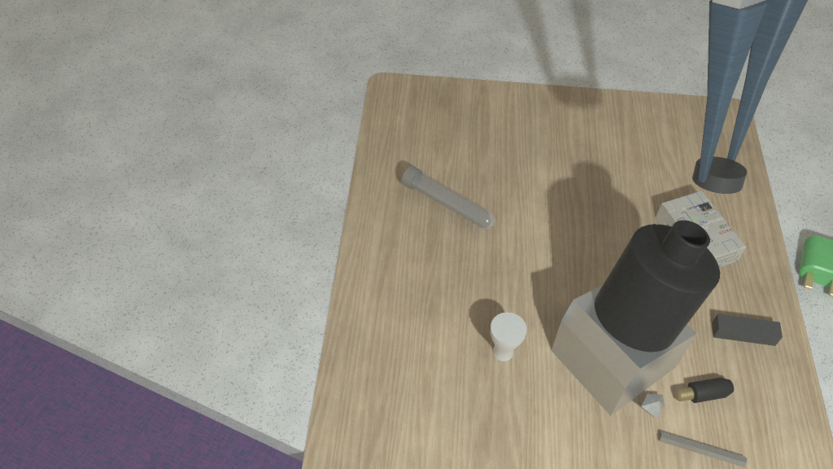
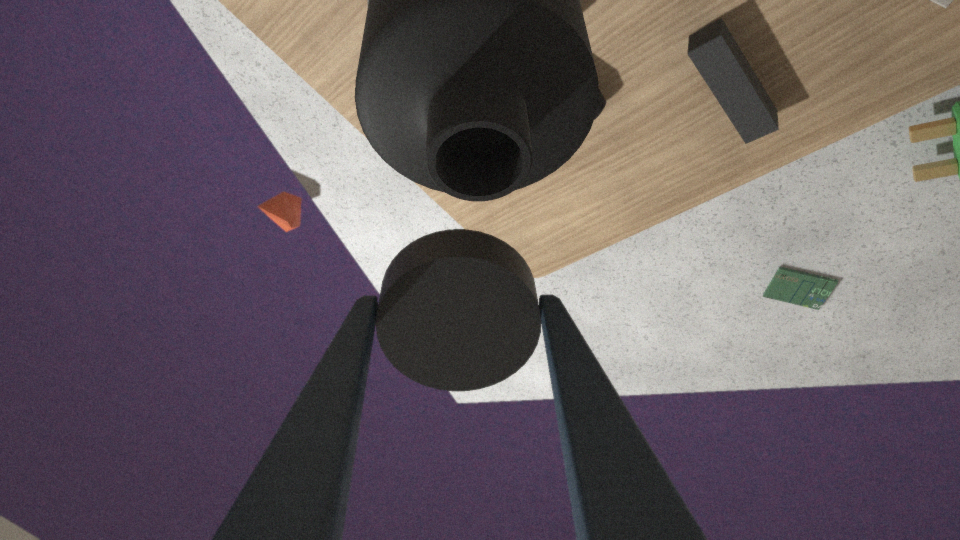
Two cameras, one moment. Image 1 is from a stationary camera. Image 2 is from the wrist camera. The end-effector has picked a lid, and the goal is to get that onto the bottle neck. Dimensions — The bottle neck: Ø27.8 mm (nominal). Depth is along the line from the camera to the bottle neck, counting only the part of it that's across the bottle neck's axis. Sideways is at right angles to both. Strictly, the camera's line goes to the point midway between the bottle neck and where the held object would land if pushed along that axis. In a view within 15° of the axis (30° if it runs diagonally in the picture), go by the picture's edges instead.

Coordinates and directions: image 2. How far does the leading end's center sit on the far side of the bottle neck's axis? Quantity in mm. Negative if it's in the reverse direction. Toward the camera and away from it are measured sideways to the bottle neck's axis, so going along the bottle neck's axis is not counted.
-4.0

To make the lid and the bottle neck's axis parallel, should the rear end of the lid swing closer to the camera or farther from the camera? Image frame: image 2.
Farther
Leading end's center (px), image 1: [717, 182]
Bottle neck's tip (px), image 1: [692, 233]
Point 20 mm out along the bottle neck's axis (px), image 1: [705, 213]
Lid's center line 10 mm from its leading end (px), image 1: [720, 169]
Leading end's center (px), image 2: [458, 296]
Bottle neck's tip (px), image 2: [479, 163]
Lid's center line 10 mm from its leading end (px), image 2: [458, 324]
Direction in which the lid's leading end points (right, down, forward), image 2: [-0.03, -0.52, 0.85]
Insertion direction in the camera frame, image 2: [-0.02, -0.74, 0.67]
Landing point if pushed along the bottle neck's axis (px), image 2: [458, 151]
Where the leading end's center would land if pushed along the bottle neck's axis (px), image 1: [683, 232]
